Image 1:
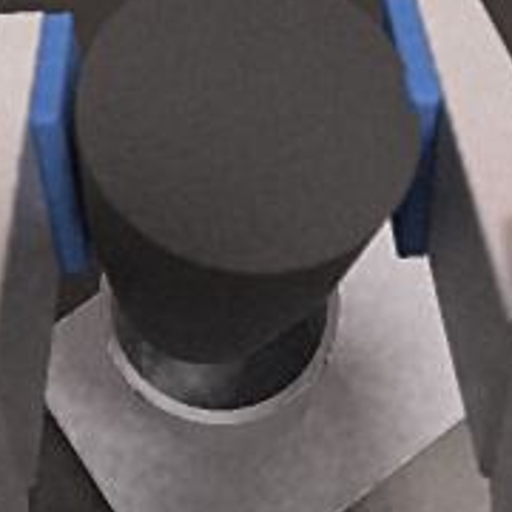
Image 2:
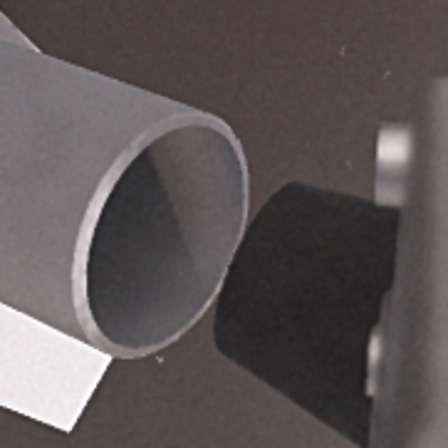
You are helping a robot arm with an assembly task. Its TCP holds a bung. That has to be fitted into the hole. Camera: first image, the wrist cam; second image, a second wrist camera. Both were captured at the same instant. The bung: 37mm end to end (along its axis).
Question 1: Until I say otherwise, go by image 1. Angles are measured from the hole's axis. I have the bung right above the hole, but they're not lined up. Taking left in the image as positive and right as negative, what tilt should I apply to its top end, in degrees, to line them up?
8°
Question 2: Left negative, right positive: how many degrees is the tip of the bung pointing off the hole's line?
-8°
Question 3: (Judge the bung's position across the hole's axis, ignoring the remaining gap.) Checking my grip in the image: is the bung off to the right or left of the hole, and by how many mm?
Left, 1.2 mm
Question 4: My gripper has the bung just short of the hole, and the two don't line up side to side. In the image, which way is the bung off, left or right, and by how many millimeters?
Left, 1.2 mm
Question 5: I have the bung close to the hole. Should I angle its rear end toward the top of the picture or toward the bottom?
Bottom
